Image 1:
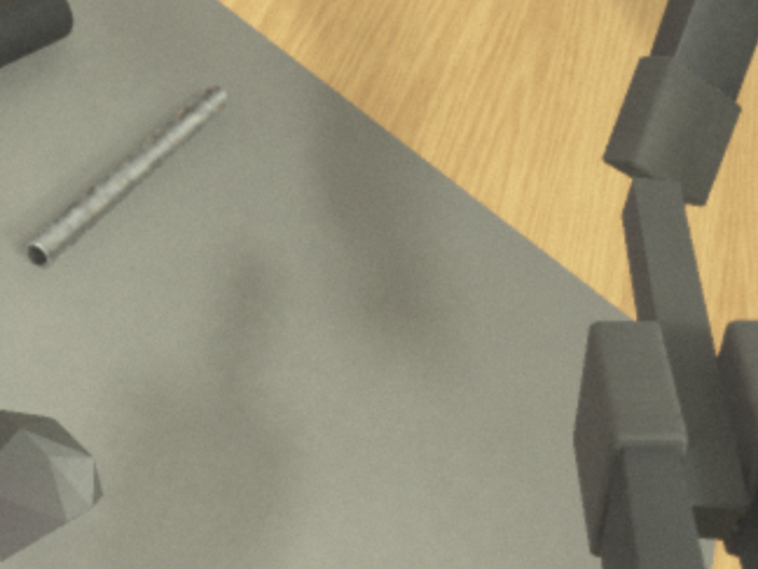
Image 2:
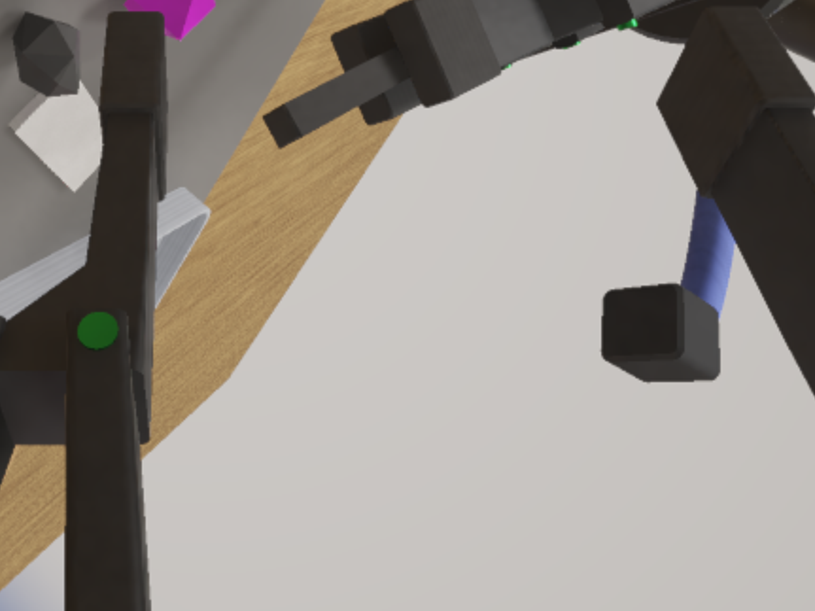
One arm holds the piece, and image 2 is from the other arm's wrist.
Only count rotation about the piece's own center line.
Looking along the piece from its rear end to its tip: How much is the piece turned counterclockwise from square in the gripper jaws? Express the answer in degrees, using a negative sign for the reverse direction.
-6
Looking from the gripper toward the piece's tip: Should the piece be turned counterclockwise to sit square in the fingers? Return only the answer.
Yes
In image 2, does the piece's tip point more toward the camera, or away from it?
Toward
